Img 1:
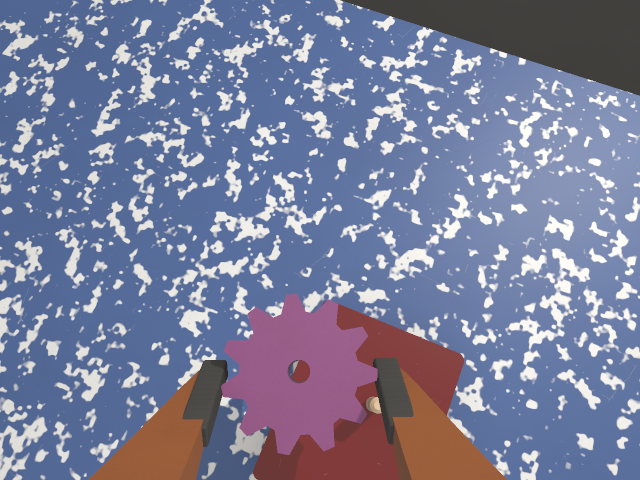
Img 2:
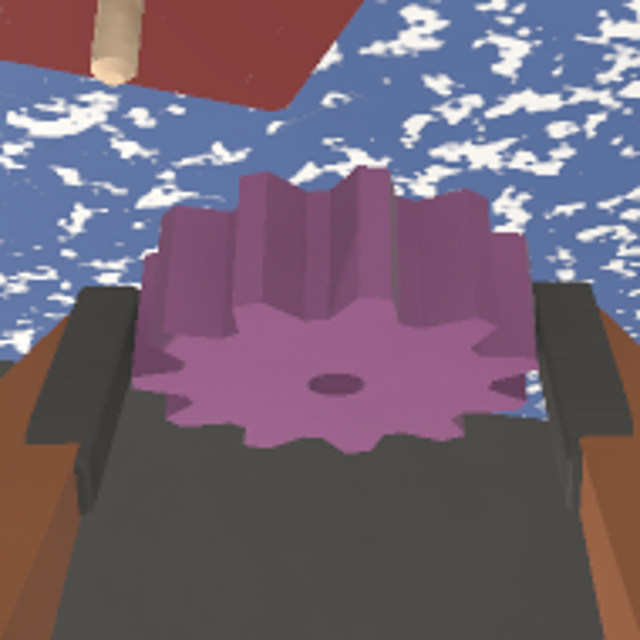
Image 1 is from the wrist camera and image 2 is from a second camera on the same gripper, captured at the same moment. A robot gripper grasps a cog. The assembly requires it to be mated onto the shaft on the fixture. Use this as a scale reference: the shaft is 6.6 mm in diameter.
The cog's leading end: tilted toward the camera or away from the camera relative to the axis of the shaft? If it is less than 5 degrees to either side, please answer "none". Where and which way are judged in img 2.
none

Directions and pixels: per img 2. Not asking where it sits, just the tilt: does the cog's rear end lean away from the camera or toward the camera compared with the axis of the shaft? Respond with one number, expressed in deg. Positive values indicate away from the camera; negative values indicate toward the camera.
-2

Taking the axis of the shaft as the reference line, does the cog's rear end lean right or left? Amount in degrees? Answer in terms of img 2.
1 degree left

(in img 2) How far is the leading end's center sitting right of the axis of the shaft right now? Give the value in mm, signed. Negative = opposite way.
+33.0

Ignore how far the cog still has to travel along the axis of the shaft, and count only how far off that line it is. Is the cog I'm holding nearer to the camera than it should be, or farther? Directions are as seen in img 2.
It's farther than it should be.

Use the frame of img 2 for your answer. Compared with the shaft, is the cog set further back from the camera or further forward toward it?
Further back
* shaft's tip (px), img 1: (378, 405)
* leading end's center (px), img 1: (300, 371)
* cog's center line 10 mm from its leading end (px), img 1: (299, 371)
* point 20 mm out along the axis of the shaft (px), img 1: (384, 406)
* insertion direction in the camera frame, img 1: [0.01, 0.28, 0.96]
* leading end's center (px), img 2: (337, 262)
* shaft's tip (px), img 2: (112, 79)
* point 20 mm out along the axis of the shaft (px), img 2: (99, 205)
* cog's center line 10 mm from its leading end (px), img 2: (336, 329)
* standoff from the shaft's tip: 23.3 mm
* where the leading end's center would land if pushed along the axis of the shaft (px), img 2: (335, 120)
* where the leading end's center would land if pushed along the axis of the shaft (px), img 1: (302, 373)

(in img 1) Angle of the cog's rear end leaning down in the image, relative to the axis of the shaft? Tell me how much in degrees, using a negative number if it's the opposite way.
+3

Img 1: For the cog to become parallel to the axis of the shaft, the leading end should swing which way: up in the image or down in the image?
down

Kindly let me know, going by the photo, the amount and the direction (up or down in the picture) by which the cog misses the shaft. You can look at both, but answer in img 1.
Up, 13.0 mm

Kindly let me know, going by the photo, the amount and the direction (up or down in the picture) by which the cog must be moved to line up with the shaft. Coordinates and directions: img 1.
Down, 13.0 mm
